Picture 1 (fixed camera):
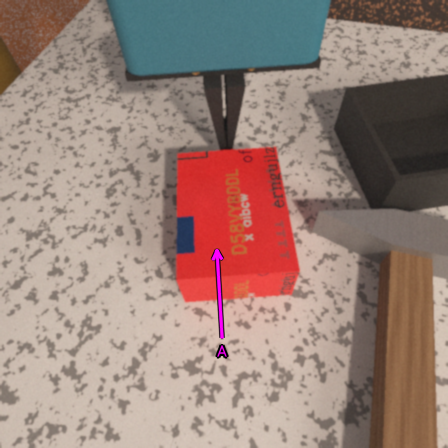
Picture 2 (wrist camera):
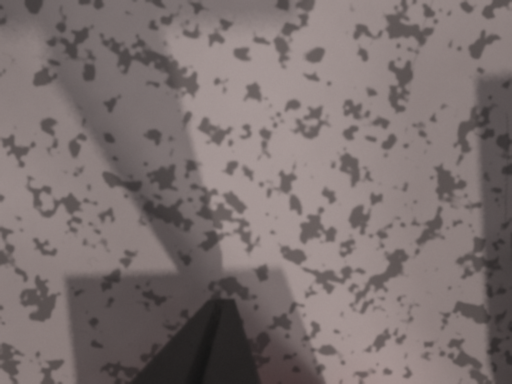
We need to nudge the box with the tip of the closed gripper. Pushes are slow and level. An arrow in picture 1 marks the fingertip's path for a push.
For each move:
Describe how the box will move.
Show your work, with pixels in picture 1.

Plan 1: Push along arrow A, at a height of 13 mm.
Center of mass: (232, 221)
Path: (222, 337) to (216, 250)
Looking along the push, its line passes 12 mm left of the center of mass.
Pushing on the left turns it clockwise.
Answer: It slides, and turns clockwise by about 5° (seen from above).
